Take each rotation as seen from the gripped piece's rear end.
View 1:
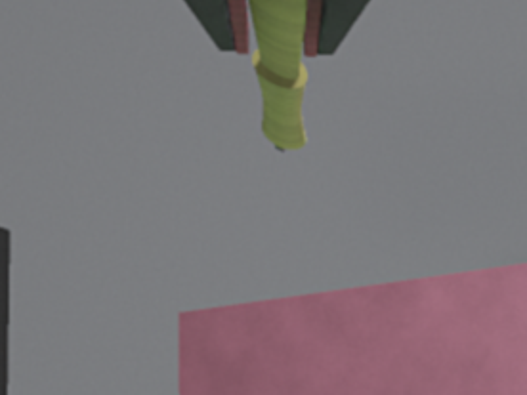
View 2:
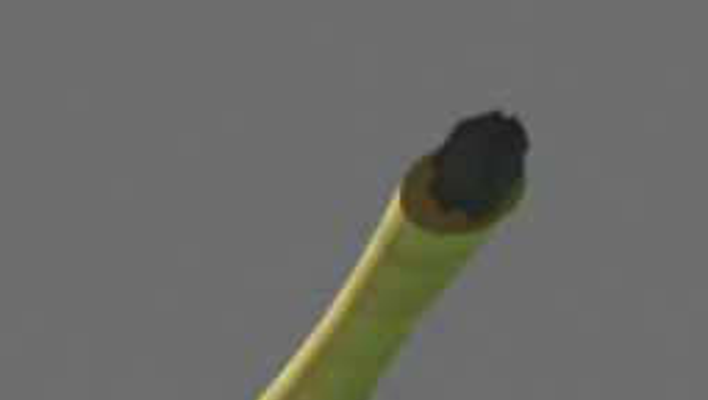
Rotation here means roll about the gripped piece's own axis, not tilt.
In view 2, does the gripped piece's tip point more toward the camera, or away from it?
toward

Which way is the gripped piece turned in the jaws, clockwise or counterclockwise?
clockwise
